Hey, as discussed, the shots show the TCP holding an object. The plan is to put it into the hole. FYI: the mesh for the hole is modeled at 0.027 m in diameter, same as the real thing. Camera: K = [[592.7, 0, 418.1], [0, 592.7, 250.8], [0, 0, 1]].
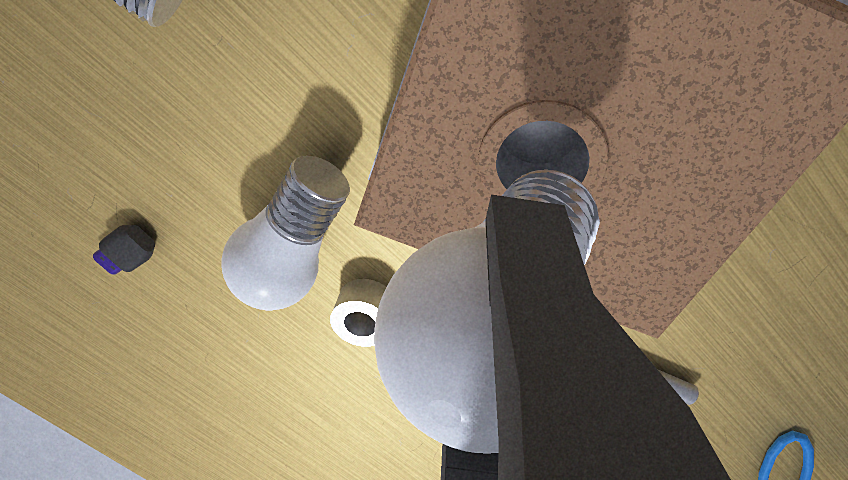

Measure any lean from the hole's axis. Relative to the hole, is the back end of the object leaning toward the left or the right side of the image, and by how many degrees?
Toward the left side, 15 degrees

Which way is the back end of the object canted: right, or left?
It's canted left.

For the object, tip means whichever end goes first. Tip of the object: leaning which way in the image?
Right

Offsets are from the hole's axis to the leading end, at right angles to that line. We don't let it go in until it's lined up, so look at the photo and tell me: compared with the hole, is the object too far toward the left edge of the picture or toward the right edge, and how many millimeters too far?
Toward the right edge, 1.3 mm

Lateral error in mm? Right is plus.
1.3 mm

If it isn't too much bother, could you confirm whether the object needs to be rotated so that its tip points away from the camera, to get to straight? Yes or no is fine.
No

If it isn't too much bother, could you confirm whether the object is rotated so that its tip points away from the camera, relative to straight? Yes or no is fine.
Yes

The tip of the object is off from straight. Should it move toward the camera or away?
toward
